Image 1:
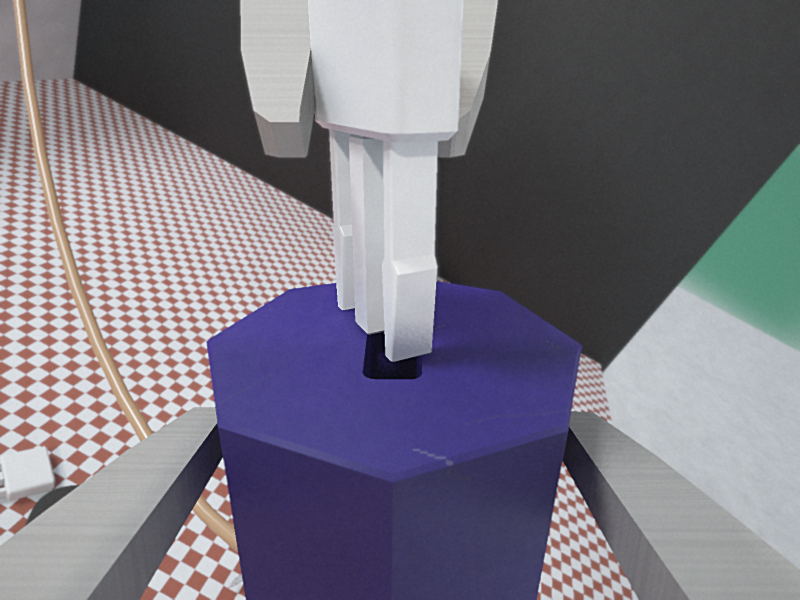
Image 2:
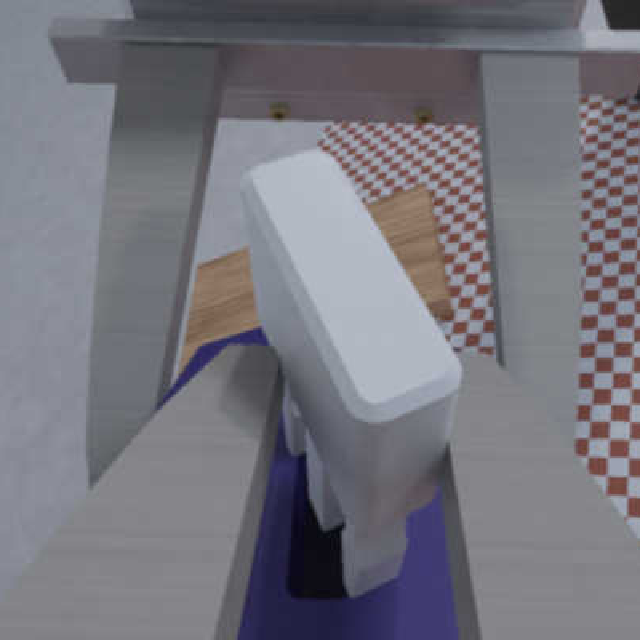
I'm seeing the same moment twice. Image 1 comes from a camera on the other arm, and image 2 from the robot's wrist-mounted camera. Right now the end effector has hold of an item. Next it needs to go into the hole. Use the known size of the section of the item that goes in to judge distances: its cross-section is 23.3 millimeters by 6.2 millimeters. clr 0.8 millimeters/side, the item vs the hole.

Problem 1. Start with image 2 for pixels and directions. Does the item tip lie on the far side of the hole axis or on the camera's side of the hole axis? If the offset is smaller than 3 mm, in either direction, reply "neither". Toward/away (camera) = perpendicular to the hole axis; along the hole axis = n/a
neither
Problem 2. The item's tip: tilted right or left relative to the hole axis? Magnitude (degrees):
Left, 1 deg
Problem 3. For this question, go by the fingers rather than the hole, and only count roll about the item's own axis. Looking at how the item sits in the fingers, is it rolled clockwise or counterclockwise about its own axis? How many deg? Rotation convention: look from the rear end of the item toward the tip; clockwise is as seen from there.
Counterclockwise, 26 deg
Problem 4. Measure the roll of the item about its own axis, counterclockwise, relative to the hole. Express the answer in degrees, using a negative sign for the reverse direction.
26
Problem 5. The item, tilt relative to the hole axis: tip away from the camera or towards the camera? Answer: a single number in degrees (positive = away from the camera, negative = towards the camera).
1
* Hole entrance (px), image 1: (393, 333)
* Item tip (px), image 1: (380, 326)
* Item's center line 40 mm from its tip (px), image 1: (375, 27)
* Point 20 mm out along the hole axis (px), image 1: (394, 200)
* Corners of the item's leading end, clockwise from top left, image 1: (337, 305), (371, 298), (432, 352), (391, 362)
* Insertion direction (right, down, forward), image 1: [-0.02, 0.91, 0.40]
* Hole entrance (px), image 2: (324, 493)
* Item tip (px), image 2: (339, 505)
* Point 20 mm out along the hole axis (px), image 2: (320, 415)
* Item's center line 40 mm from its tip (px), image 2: (340, 327)
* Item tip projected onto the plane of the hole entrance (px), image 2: (339, 506)
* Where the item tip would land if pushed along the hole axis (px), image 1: (380, 328)
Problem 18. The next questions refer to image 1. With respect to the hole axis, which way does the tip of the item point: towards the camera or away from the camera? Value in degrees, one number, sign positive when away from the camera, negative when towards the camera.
-1
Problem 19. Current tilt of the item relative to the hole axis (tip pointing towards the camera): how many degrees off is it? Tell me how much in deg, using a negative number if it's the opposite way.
1
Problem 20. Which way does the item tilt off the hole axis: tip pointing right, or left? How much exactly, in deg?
Right, 1 deg
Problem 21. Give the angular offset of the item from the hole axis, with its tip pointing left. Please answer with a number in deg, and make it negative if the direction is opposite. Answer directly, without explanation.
-1
